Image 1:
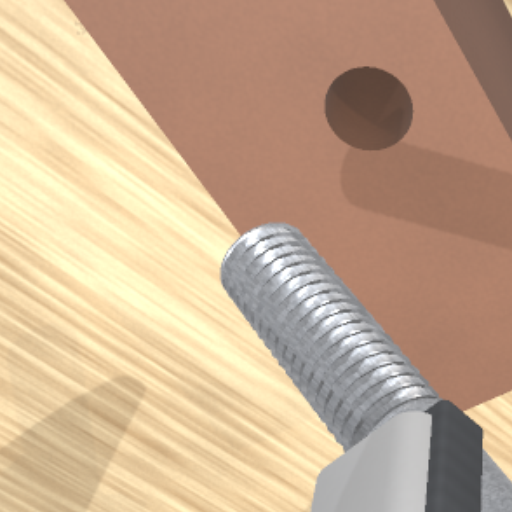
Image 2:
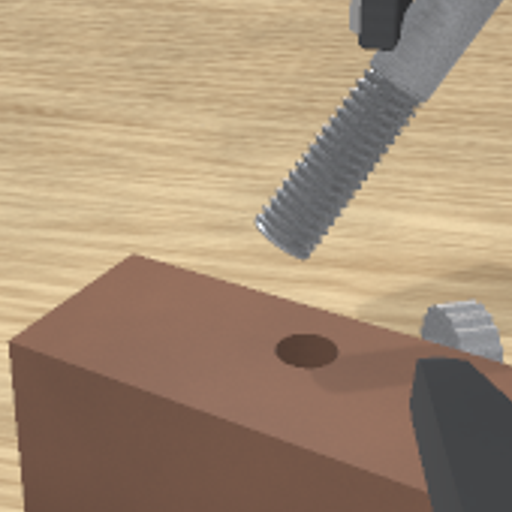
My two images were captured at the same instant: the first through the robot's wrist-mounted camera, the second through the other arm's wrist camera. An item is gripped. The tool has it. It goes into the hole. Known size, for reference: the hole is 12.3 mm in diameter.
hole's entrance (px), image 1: [368, 109]
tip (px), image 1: [262, 261]
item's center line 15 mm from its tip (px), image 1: [321, 335]
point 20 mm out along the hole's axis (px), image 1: [357, 174]
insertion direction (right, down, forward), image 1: [-0.03, -0.61, 0.79]
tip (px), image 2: [280, 240]
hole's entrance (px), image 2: [306, 350]
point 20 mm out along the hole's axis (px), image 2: [310, 259]
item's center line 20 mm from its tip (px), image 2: [349, 147]
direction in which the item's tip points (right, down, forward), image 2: [-0.56, 0.78, 0.26]
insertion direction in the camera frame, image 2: [0.01, 0.89, 0.45]
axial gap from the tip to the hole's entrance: 30.0 mm
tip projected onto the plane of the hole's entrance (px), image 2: [277, 384]
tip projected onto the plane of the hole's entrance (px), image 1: [293, 153]
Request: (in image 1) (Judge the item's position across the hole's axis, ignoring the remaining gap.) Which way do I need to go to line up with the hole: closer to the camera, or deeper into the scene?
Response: Closer to the camera.
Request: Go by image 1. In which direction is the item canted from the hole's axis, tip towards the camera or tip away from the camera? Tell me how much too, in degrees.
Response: 1° towards
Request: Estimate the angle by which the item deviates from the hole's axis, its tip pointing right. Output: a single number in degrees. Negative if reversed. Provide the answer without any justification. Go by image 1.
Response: -35
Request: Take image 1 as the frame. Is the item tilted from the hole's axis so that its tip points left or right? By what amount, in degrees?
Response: 35° left
